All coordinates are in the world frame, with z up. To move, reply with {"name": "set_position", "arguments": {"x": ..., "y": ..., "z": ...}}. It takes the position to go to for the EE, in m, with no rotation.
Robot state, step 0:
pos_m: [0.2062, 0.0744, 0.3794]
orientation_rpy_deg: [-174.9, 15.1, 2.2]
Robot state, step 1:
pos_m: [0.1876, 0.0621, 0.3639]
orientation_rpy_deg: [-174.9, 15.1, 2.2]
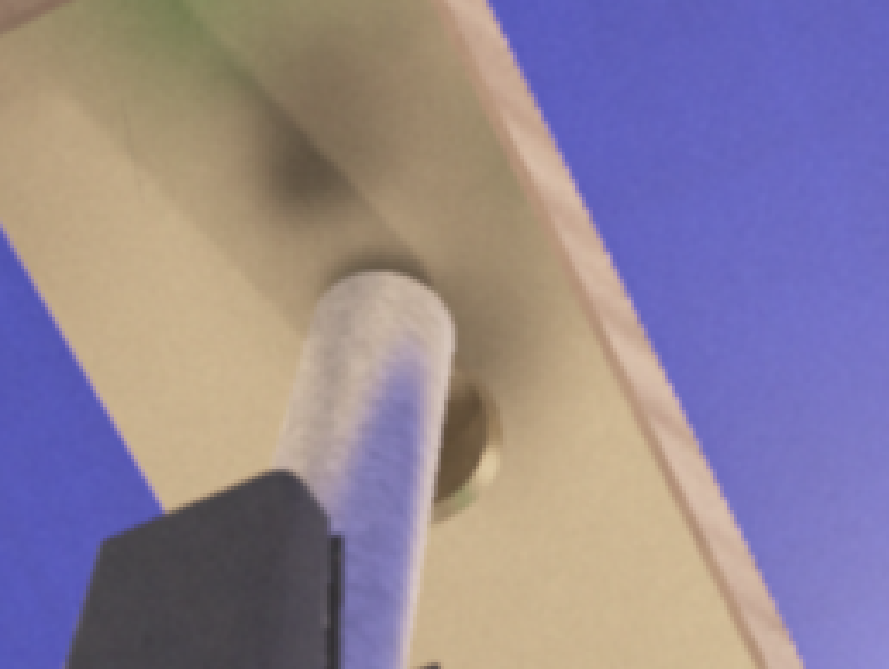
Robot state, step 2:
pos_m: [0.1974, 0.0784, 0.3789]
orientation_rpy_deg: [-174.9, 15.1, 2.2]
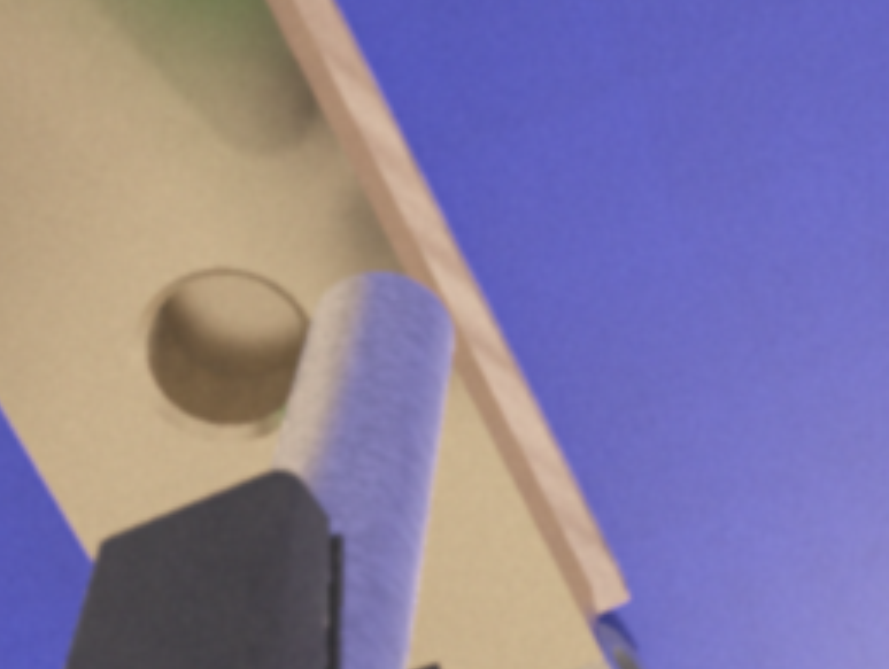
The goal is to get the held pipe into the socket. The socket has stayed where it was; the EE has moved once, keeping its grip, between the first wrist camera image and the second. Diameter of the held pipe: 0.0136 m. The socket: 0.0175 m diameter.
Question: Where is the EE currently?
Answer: [0.1974, 0.0784, 0.3789]
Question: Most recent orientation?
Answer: [-174.9, 15.1, 2.2]
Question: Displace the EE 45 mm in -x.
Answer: {"name": "set_position", "arguments": {"x": 0.1524, "y": 0.0784, "z": 0.3789}}
